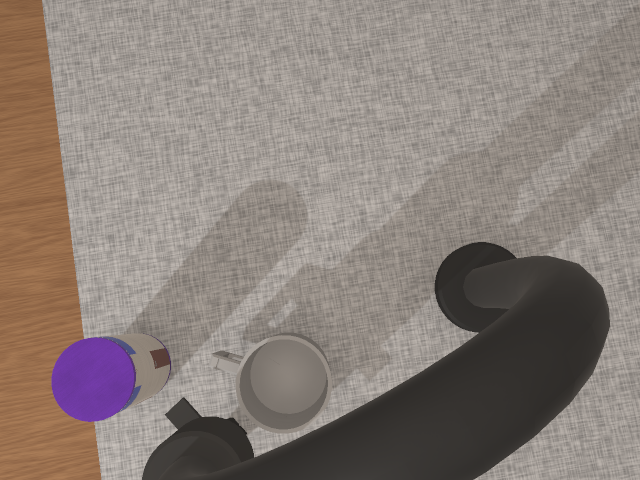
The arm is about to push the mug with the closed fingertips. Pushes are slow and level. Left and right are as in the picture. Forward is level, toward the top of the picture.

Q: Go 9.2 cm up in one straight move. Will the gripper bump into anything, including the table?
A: No
